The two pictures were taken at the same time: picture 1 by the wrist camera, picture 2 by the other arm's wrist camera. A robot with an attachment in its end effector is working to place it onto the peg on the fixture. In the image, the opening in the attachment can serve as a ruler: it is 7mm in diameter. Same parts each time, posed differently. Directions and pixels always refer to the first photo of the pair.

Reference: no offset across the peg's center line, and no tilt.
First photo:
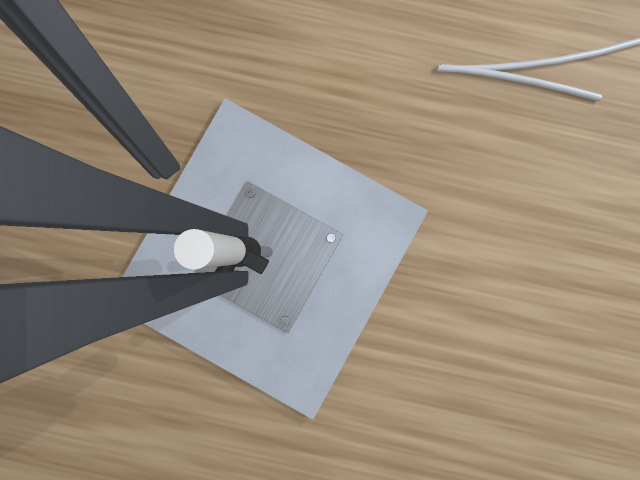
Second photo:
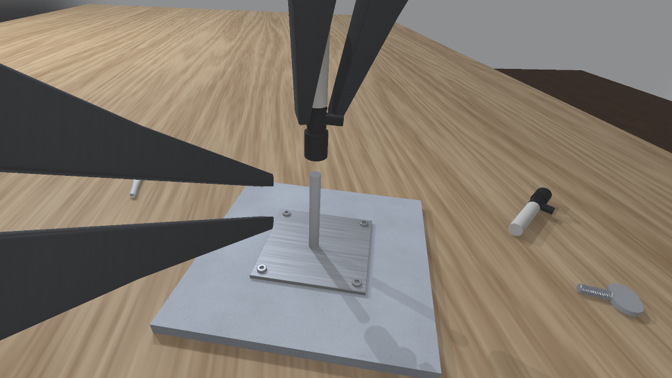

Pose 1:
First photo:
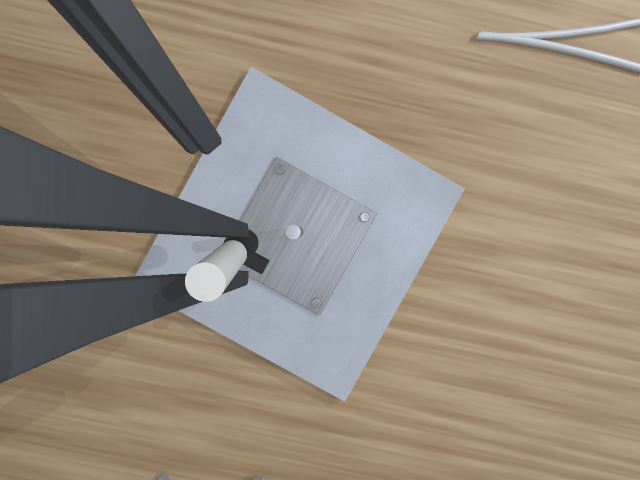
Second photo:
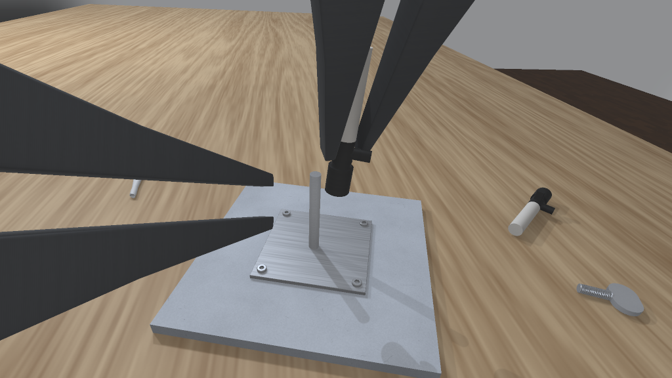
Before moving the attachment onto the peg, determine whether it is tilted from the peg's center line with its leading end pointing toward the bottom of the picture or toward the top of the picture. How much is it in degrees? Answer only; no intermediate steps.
6 degrees up

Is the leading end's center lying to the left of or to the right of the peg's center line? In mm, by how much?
21 mm left

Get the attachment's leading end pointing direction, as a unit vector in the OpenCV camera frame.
[-0.05, -0.13, 0.99]

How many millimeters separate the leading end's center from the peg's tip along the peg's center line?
1 mm
